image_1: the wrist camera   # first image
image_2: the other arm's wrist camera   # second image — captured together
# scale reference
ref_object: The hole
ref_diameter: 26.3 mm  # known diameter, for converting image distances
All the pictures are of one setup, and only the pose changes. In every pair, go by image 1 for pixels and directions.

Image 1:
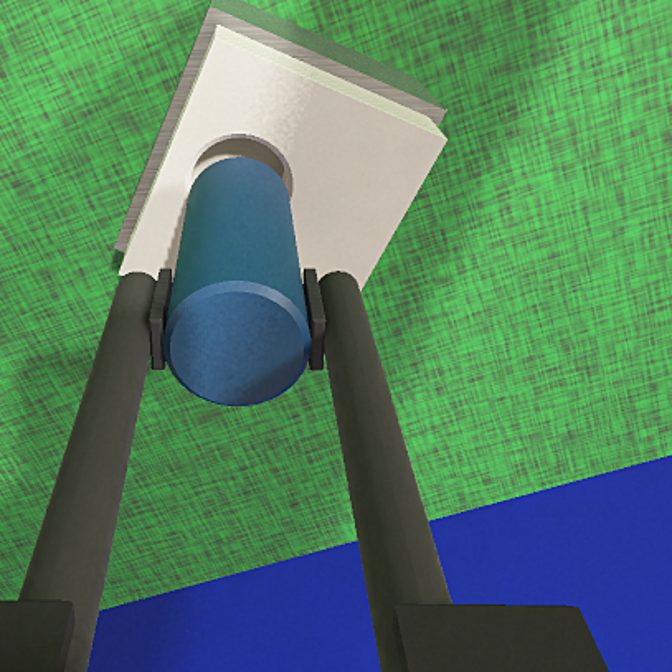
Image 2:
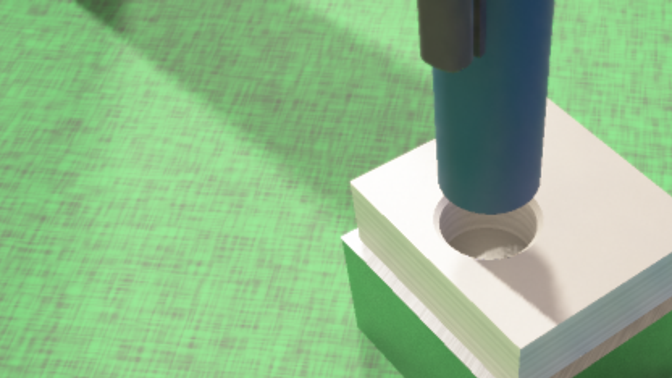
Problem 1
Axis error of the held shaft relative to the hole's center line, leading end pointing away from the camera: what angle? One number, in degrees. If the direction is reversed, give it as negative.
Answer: 0

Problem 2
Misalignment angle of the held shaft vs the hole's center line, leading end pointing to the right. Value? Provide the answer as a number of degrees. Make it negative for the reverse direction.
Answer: 0
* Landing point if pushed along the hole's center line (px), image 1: (238, 186)

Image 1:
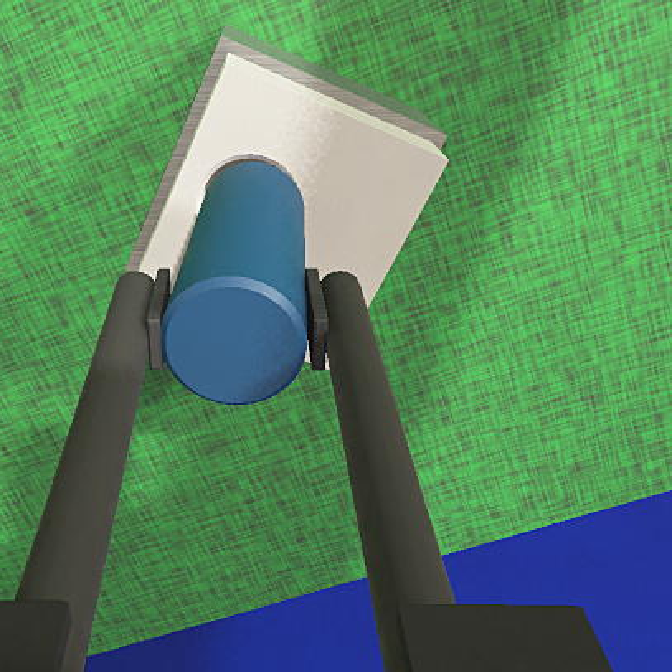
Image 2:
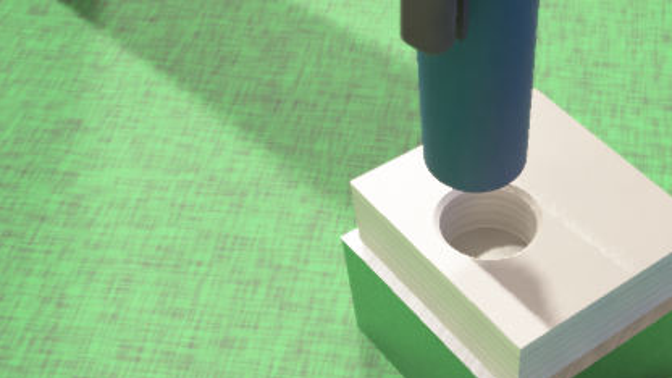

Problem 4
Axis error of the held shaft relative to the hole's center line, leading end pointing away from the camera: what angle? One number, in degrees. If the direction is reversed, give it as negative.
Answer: -2

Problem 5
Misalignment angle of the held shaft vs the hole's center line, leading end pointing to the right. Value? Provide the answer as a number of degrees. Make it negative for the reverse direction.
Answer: 4
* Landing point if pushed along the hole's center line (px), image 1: (252, 189)

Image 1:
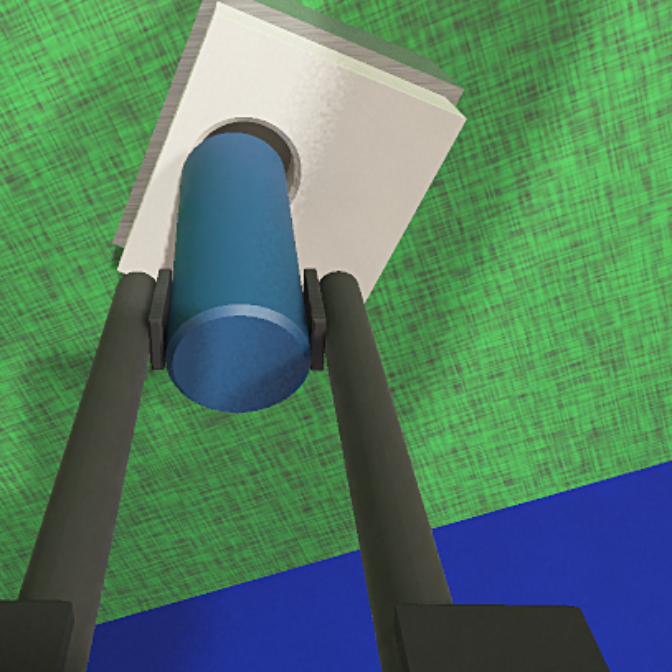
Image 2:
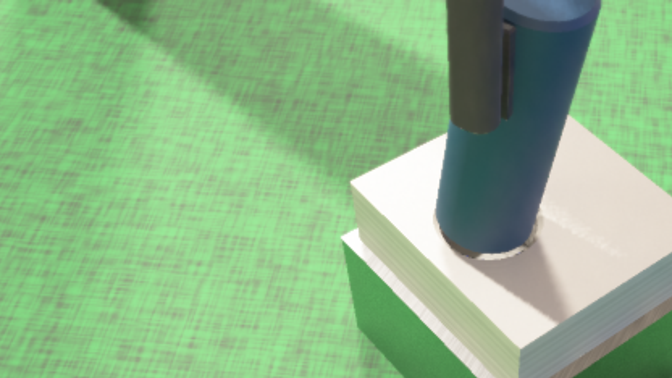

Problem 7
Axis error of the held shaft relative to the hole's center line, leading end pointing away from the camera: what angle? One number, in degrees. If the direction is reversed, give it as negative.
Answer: -9

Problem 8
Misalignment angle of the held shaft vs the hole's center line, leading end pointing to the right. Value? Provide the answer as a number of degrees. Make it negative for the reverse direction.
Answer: -2
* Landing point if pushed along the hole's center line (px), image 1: (233, 174)

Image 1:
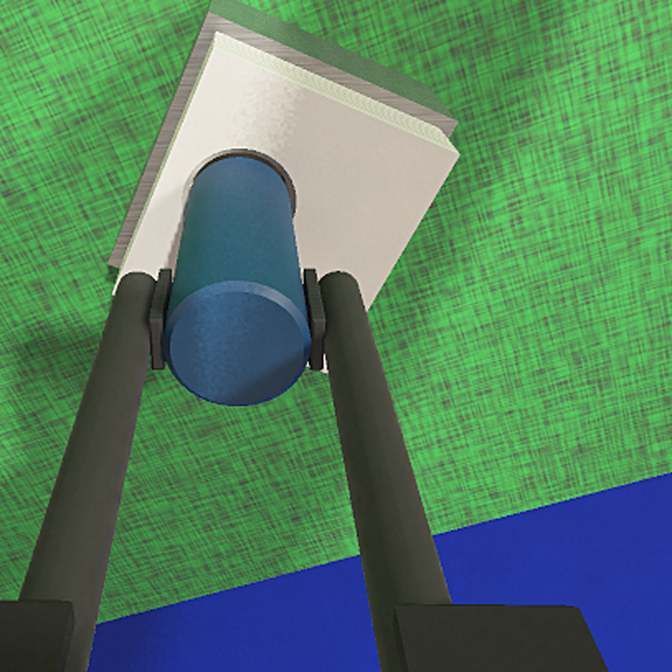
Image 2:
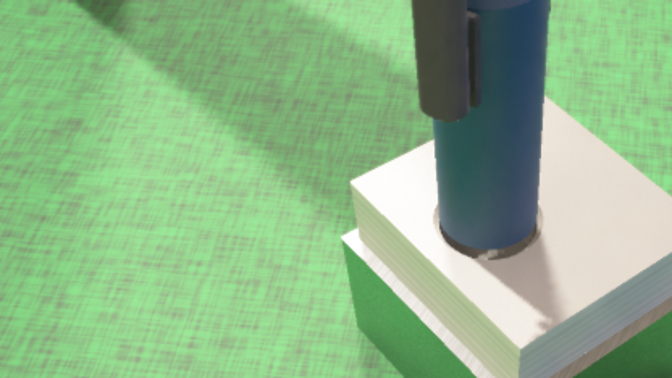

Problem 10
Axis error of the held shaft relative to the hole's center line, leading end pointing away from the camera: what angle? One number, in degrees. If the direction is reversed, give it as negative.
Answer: 1

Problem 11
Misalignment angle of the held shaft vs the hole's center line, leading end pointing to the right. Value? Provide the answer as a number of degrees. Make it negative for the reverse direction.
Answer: 0
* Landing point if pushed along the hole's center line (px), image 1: (238, 203)
